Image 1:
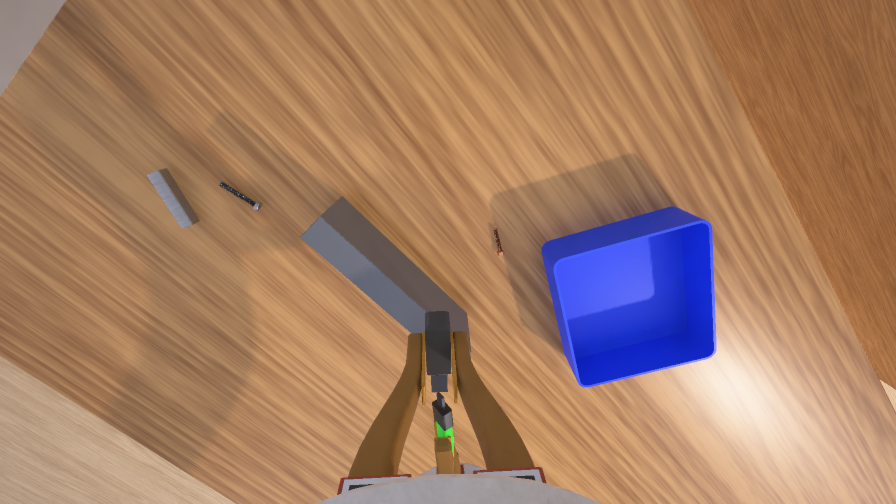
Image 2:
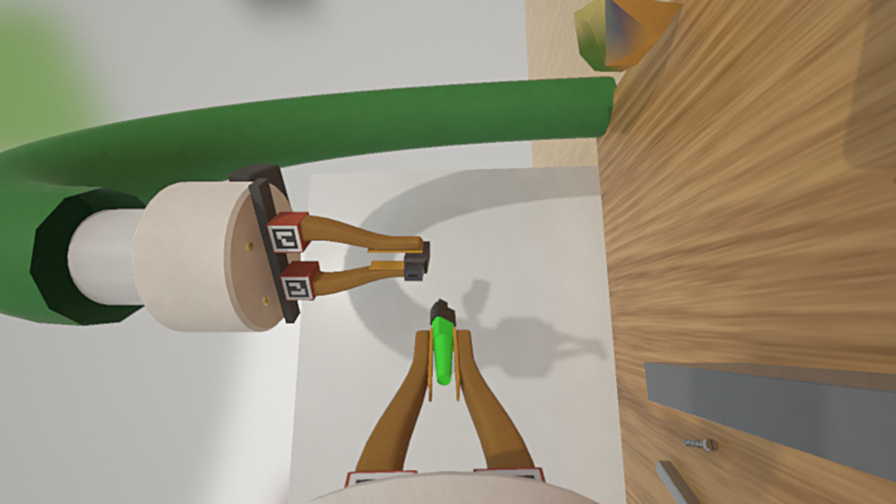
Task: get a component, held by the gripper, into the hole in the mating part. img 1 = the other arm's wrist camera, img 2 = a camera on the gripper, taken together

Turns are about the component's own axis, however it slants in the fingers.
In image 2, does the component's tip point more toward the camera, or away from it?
Away
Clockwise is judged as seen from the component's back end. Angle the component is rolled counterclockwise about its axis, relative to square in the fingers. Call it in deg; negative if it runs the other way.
-32
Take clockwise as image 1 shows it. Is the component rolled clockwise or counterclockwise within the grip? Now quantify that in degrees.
Counterclockwise, 32 degrees
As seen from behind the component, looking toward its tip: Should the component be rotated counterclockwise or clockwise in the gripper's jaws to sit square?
Counterclockwise
